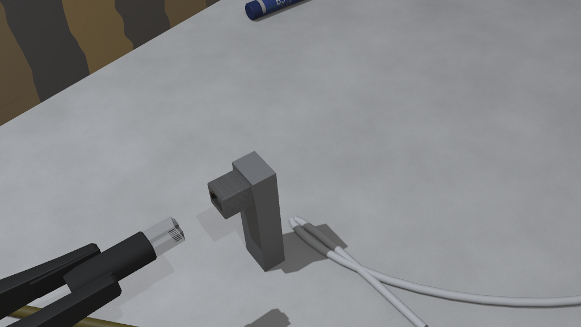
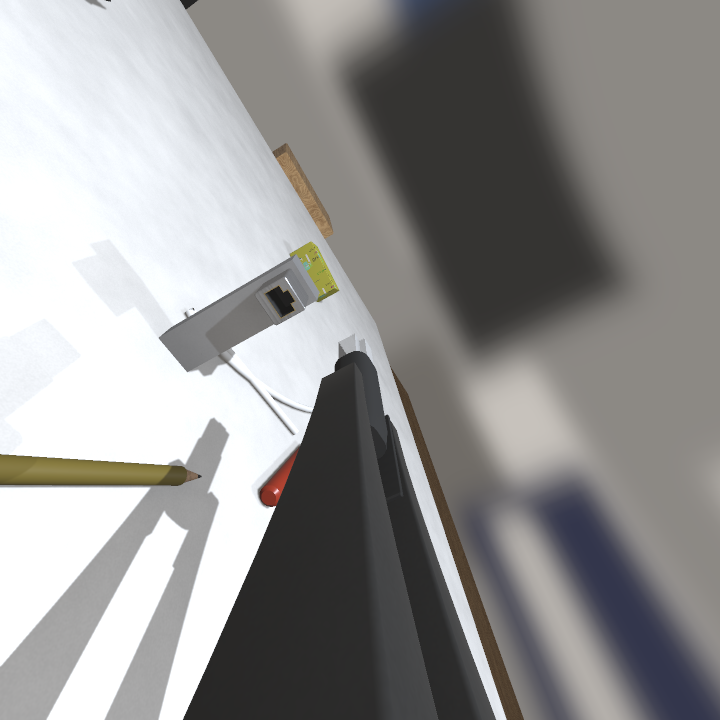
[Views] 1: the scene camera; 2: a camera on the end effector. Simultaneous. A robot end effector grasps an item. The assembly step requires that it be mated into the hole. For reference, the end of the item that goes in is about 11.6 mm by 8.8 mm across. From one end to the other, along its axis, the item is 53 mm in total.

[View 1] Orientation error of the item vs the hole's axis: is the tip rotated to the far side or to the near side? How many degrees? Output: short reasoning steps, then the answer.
If it were straight, the item would be seen about 80° from end-on
It's seen about 79° from end-on
Its rear end leans 80 - 79 = 1° to the near side, so its tip points to the far side
So: Far side, 1°
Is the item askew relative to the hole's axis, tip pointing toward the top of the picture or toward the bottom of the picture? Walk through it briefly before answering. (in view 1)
Tip at (178, 228)
50 mm back along its center line: (76, 286)
If it were straight, that would be at (74, 282)
The difference has a component of 3.9 px toward the bottom of the picture
At about 2.33 px/mm, that's 3.9 / 2.33 = 1.7 mm
Its rear end leans asin(1.7 / 50) = 2° that way, so its tip points toward the top of the picture
So: Up
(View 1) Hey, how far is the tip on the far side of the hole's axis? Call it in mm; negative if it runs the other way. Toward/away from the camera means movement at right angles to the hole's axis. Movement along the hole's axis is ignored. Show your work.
View 1: tip at (178, 228), hole at (216, 201)
View 2: tip at (354, 350), hole at (279, 302)
Let g be the gap along the axis, d the offset away from view 1's camera, and s the offset downward in view 1
s ≈ 2.9 mm
In view 1 it looks 21.1 mm out along the axis: 0.97 g + 0.24 d = 21.1
In view 2 it looks 31.2 mm across the axis (right is positive): -0.94 d + 0.34 s = 31.2
Solving: g = 29.7 mm, d = -32.1 mm
So: -32.1
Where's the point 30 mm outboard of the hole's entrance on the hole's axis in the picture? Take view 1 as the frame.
(165, 228)
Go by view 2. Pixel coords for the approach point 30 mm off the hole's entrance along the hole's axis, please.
(266, 326)
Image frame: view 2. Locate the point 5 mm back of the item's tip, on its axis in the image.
(355, 356)
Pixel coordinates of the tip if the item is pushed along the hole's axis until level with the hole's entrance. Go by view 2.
(353, 322)
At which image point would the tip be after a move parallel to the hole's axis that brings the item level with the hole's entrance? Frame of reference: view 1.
(233, 199)
